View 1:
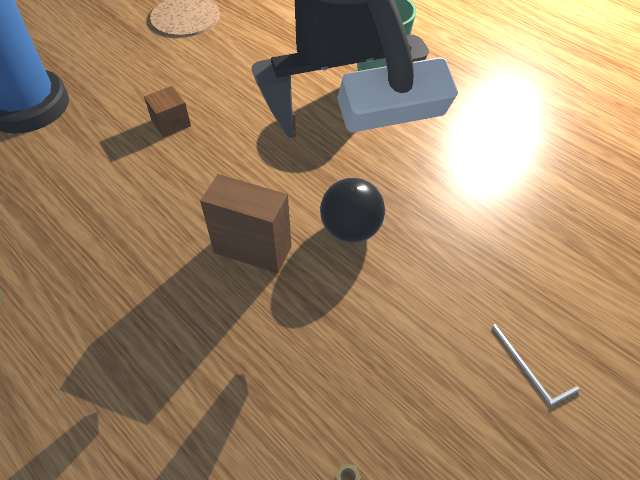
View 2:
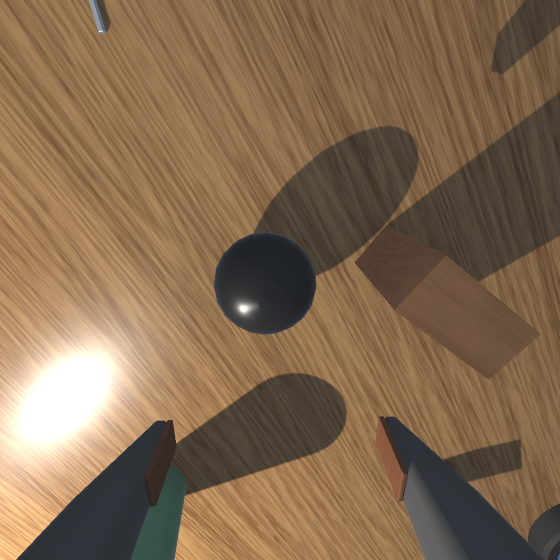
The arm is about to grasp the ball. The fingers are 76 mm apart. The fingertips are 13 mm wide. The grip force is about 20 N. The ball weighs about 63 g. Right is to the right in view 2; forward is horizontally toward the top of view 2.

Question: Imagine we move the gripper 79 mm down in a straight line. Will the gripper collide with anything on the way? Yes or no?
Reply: No
